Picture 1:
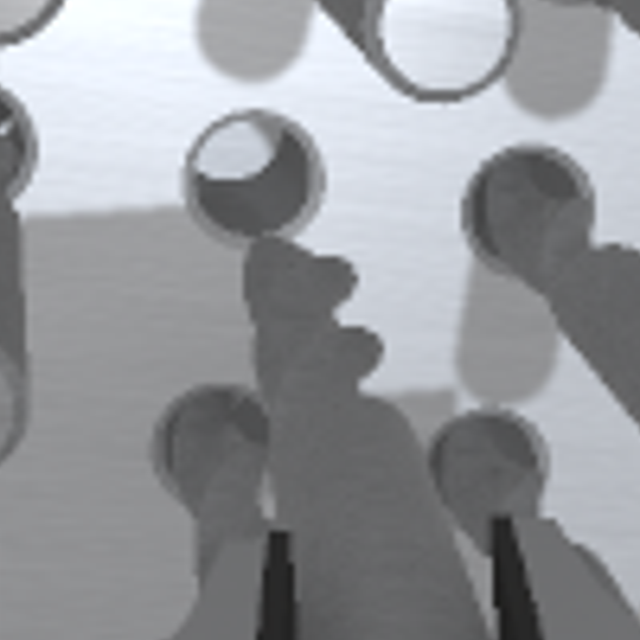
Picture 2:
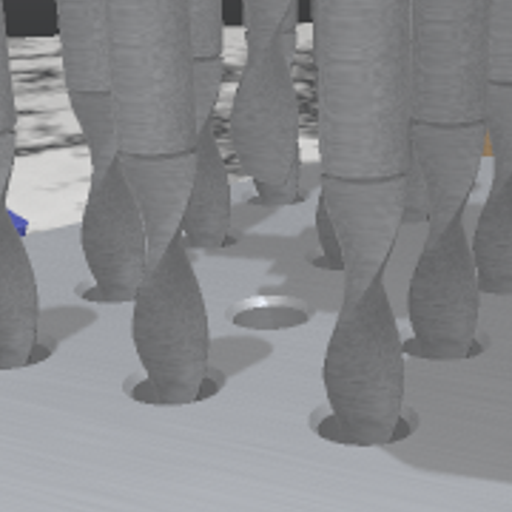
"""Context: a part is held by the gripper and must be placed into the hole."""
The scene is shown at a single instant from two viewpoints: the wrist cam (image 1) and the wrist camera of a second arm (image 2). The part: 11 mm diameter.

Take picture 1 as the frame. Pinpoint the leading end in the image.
(297, 272)

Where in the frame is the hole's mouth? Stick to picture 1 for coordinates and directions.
(254, 181)

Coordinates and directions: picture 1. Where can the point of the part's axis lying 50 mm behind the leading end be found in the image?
(332, 411)

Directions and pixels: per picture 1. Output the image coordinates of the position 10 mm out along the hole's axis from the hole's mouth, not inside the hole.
(264, 203)

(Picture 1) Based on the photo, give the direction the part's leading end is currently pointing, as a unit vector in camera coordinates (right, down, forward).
[-0.14, -0.30, 0.94]

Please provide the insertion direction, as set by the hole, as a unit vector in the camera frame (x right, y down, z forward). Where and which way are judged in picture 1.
[-0.21, -0.34, 0.92]

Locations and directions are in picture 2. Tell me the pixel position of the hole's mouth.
(270, 312)

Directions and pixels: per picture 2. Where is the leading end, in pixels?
(263, 175)

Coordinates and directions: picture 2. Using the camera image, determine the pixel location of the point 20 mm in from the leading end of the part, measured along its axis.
(265, 51)

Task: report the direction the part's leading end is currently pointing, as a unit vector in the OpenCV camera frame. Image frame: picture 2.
[-0.03, 0.87, 0.50]

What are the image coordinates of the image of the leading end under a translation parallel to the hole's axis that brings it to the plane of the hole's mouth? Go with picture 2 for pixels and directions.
(268, 302)

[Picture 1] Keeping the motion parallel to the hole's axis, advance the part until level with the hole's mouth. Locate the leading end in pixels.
(271, 219)

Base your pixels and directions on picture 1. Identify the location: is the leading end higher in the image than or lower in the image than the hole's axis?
lower

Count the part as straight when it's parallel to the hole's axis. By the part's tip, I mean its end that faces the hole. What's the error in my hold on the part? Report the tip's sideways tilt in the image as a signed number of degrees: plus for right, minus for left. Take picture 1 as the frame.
3.9°

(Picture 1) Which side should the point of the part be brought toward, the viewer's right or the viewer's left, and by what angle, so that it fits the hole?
The viewer's left, 3.9°

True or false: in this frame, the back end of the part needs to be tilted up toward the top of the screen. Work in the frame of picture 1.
False

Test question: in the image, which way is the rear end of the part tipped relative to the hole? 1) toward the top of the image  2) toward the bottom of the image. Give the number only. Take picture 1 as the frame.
1

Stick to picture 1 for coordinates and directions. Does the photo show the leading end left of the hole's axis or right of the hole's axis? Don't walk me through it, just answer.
right
